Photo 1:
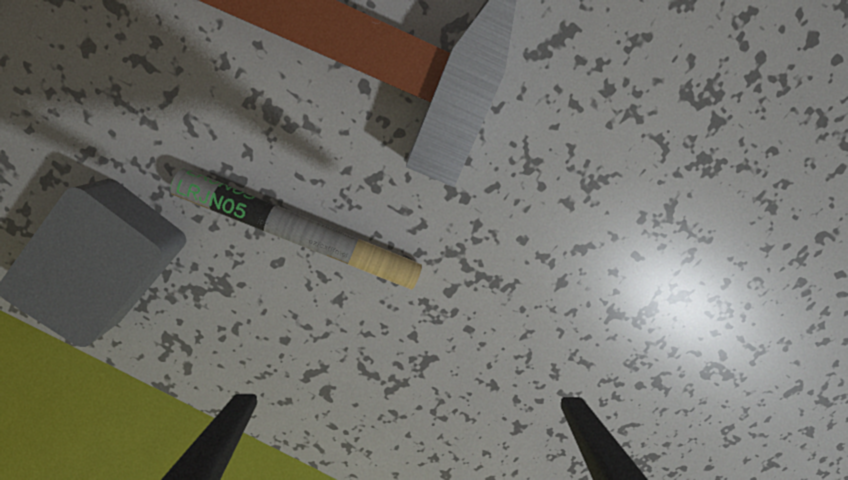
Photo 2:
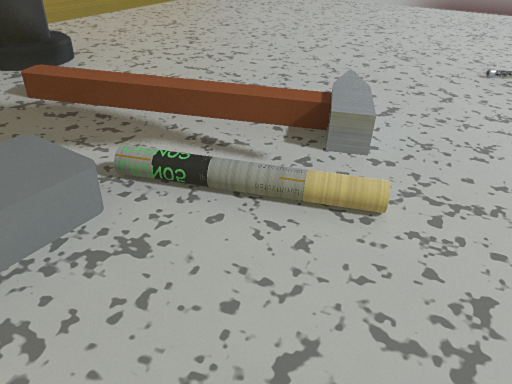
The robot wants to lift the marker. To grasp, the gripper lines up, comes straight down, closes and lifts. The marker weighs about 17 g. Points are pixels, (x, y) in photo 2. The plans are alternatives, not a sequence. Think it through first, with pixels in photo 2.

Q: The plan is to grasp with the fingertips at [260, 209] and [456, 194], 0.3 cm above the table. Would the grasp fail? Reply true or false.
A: Way in: clear.
The fingers overlap it by 1.3 cm from their tips.
They meet a corner or a slope.
That's too steep for friction to hold.
Answer: true

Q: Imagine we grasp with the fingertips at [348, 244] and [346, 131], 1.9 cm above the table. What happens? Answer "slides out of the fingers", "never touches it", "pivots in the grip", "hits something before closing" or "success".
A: Way in: clear.
Between the pads: nothing. They close 0.3 cm short of it.
Answer: never touches it
